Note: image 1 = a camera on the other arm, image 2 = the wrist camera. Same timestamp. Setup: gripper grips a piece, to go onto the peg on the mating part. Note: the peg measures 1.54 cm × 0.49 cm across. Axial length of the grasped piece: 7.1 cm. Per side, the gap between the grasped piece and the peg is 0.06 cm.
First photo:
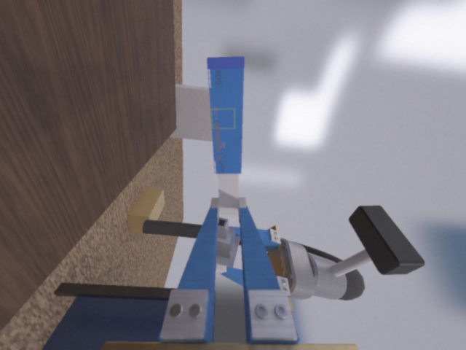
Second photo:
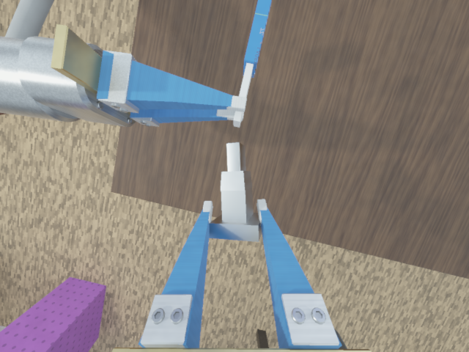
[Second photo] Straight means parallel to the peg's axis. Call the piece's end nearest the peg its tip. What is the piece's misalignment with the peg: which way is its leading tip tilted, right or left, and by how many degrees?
Left, 15 degrees
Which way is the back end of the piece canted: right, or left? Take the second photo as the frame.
It's canted right.
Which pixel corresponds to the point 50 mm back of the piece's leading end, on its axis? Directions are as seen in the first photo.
[219, 243]
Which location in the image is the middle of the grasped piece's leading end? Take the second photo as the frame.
[236, 144]
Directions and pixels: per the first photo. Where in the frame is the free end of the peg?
[228, 212]
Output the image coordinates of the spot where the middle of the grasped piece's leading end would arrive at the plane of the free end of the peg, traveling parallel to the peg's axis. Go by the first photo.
[215, 210]
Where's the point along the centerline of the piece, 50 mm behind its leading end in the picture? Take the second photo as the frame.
[238, 205]
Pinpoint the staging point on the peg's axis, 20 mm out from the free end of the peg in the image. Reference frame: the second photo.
[230, 149]
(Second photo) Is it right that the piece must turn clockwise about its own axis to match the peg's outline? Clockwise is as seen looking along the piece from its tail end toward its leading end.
yes
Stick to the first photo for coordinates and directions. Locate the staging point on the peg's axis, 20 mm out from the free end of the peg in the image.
[229, 229]
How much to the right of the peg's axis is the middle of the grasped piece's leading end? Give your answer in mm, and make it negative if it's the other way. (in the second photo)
3
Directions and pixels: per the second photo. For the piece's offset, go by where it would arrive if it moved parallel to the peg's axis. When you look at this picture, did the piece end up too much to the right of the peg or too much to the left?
right
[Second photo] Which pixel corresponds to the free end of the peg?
[236, 124]
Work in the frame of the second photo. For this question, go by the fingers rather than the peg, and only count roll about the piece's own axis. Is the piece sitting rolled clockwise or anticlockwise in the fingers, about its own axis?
anticlockwise
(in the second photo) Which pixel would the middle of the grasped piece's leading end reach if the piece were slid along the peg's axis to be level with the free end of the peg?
[239, 129]
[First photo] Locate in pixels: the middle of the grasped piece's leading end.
[216, 221]
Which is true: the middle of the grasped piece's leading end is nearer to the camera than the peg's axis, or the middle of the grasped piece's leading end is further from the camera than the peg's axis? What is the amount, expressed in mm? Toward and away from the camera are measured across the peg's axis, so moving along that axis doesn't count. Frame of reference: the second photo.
further, 12 mm
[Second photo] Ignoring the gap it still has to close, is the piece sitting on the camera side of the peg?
No
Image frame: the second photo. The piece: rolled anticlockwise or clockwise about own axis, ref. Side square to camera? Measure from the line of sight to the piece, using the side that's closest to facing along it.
anticlockwise
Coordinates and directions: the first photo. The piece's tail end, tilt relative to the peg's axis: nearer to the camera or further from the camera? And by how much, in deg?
further, 15°
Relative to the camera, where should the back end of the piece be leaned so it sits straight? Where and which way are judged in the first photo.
Toward the camera
